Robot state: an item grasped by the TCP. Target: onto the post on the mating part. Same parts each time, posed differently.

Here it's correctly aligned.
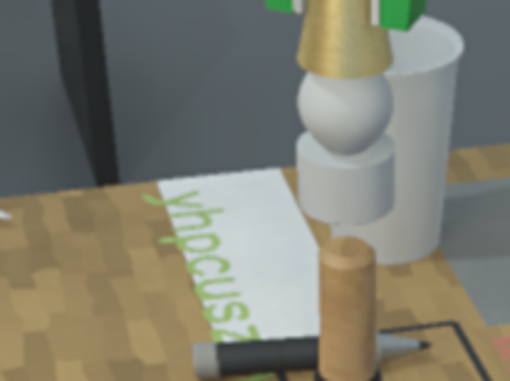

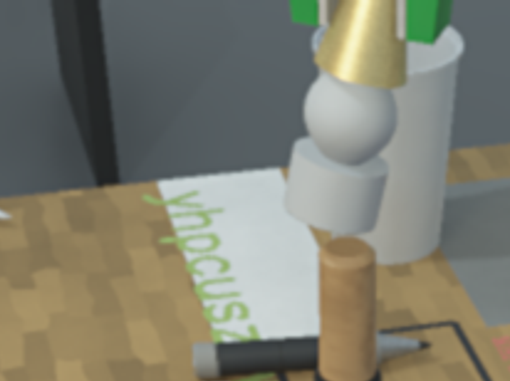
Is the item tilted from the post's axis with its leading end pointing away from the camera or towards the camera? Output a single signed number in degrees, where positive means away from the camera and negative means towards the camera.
-7
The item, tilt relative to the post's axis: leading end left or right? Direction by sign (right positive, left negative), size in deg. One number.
-13
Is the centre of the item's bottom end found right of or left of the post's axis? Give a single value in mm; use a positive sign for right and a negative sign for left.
-4
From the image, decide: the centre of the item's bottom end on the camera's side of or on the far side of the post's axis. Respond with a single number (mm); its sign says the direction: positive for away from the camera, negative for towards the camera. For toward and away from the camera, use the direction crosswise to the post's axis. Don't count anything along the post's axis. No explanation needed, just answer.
1
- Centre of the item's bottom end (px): [329, 214]

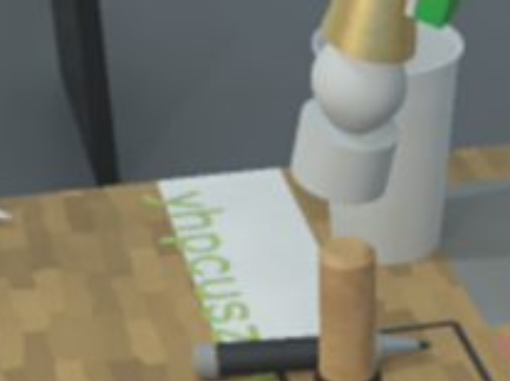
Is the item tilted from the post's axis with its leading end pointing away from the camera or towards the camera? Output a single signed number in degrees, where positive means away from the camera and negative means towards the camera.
4
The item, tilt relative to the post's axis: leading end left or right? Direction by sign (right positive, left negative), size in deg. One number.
-12
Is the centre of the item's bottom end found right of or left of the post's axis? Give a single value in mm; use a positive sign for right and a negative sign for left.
-2
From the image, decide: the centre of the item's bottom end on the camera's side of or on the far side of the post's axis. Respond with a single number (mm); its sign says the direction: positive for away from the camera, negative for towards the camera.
1
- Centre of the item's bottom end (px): [338, 177]

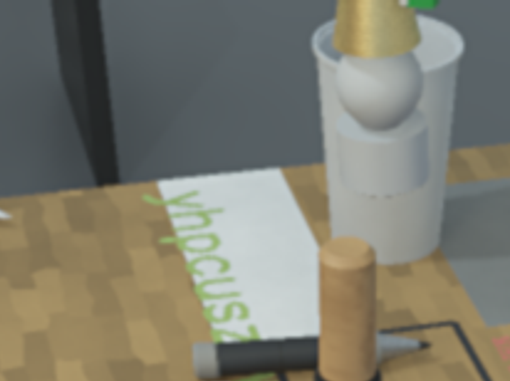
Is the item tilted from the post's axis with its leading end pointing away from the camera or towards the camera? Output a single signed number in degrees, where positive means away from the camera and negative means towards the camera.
-1
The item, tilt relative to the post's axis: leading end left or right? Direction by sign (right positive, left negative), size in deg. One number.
4
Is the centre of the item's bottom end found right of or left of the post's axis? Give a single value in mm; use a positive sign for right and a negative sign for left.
10
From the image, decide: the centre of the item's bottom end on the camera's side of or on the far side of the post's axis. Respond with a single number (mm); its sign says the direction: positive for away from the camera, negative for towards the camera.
31
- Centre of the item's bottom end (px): [384, 176]

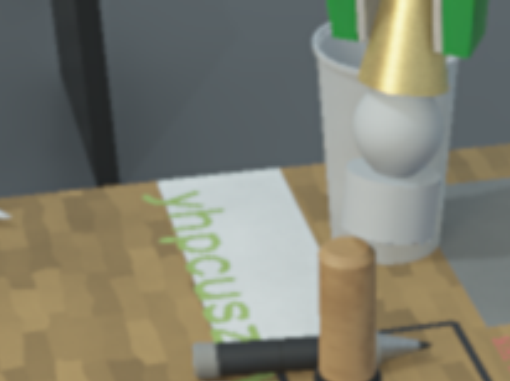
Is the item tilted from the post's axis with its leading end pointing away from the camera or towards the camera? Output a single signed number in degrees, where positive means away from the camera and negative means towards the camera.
-10
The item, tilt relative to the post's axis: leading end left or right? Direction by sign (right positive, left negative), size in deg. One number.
-6
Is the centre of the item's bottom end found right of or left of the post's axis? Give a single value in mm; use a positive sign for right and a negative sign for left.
10
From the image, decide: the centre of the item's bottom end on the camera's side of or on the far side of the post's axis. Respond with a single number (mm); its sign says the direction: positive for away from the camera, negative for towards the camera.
4
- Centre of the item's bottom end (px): [387, 229]

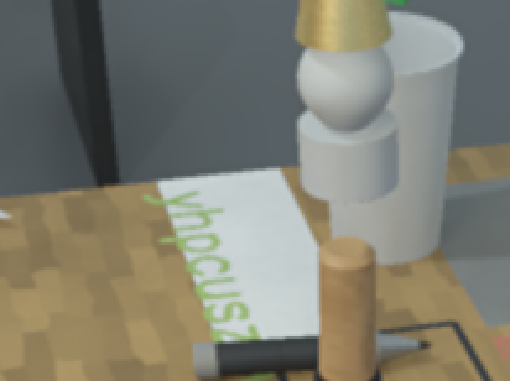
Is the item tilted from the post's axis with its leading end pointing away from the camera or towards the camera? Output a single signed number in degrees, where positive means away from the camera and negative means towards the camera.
-1
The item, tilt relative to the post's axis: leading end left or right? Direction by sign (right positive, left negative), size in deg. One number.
2
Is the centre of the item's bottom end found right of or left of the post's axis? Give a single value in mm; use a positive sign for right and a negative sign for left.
1
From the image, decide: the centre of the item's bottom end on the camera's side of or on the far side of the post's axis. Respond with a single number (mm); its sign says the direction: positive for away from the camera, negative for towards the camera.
-1
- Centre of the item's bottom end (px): [350, 181]

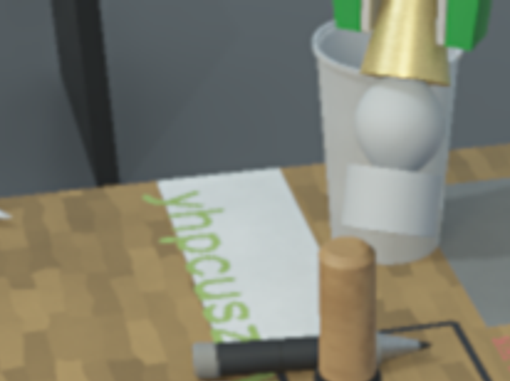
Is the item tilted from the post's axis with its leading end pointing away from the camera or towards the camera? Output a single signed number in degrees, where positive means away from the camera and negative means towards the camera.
-26
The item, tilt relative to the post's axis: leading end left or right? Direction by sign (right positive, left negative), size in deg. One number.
-6
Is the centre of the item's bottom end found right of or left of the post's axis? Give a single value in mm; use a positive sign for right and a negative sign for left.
10
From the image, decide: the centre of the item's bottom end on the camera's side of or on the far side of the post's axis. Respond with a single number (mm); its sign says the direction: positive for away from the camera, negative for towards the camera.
-2
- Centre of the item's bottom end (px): [388, 231]
